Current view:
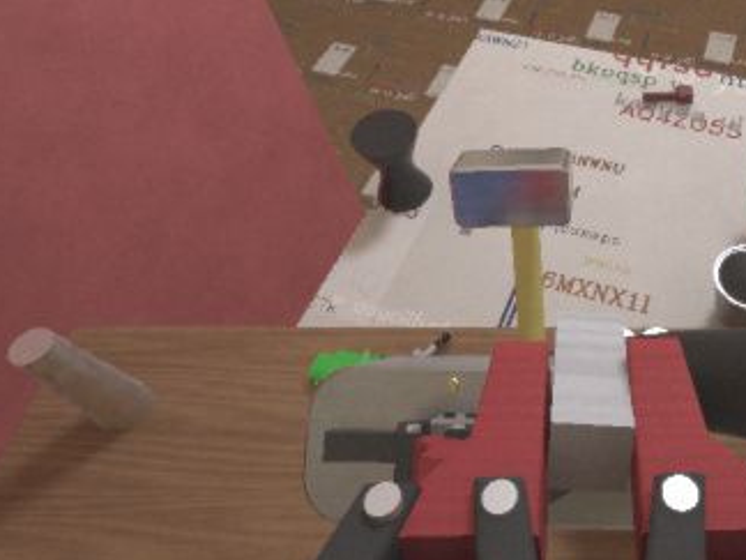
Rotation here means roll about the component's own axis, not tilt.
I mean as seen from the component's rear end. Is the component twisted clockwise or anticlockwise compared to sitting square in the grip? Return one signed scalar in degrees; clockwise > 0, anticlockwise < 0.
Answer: 6

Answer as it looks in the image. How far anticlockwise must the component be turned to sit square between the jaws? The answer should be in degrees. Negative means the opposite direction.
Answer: 6
